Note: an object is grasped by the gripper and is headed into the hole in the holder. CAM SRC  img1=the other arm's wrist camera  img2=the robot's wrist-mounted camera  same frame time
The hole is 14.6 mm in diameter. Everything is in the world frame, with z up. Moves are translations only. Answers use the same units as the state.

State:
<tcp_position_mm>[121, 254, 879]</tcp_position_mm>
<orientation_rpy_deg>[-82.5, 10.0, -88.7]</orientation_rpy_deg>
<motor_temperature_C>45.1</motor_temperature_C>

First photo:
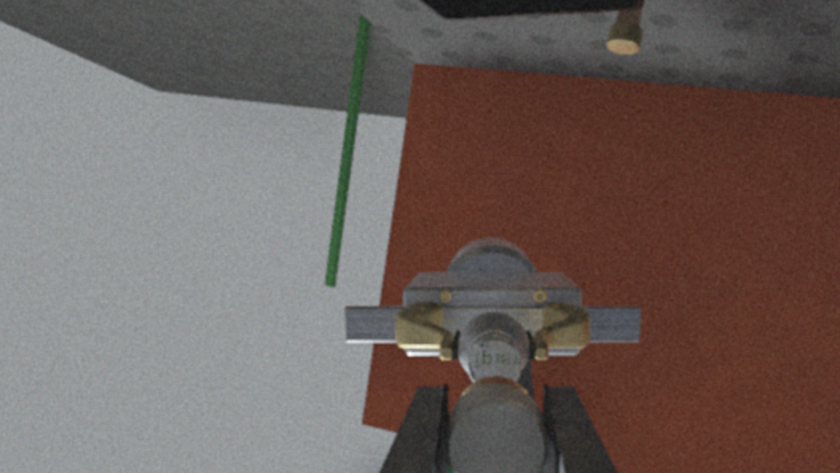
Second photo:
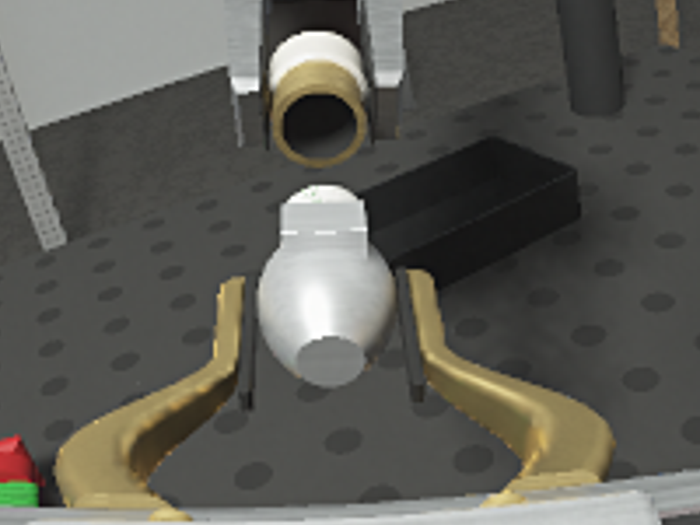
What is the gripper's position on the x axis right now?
121 mm
